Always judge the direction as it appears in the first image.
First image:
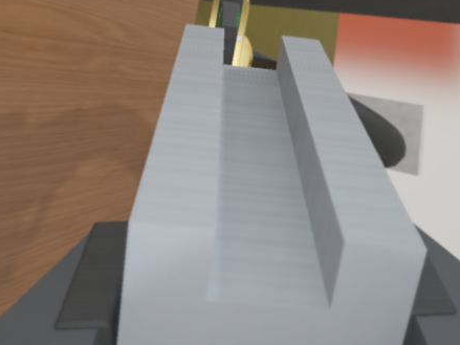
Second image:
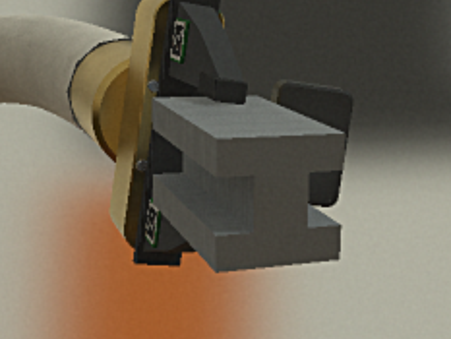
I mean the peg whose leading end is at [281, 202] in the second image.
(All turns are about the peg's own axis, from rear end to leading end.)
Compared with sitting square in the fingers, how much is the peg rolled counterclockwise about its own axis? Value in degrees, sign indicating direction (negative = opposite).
-9
